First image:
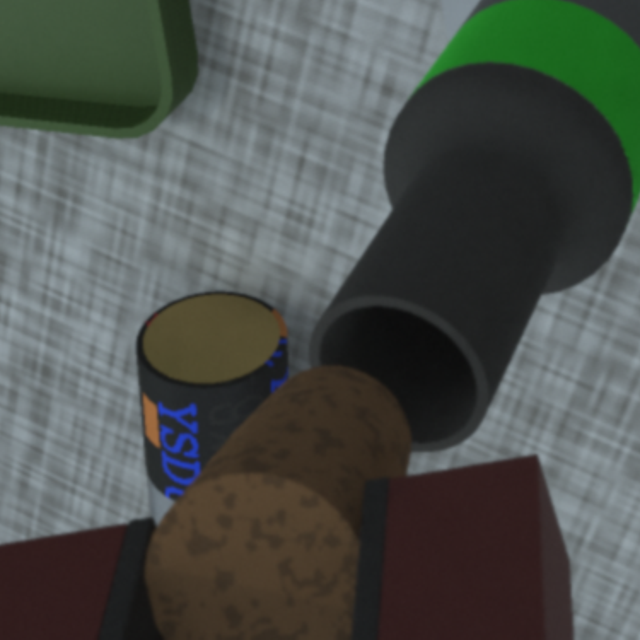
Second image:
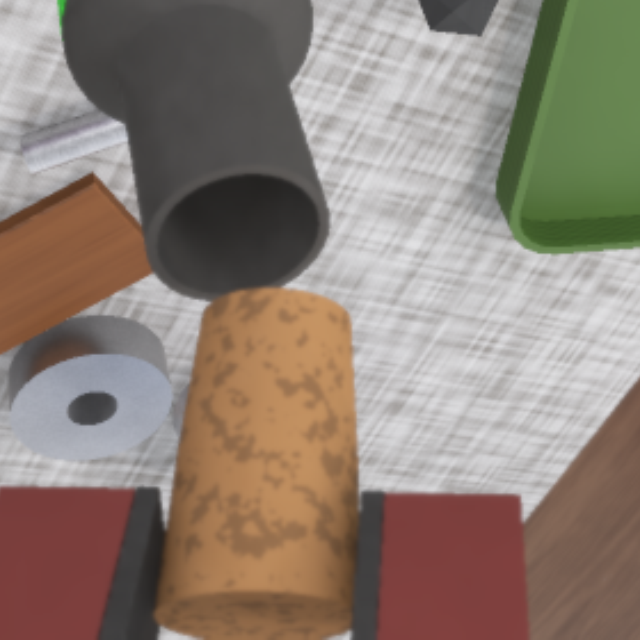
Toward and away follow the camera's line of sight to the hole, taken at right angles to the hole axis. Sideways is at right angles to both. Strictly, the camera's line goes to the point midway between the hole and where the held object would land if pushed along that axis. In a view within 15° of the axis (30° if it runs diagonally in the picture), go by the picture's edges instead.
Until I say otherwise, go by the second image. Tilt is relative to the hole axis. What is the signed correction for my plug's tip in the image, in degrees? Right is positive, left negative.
-16°
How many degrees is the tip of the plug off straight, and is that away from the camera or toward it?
16°, toward the camera
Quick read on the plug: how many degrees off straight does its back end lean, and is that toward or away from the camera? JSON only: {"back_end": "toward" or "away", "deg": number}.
{"back_end": "away", "deg": 16}
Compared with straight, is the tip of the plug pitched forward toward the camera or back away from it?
The tip is pitched forward toward the camera.
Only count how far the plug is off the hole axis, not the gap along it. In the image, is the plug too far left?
No
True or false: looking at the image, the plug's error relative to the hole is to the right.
True
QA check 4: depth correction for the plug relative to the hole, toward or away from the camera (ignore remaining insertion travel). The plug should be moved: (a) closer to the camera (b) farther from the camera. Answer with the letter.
a
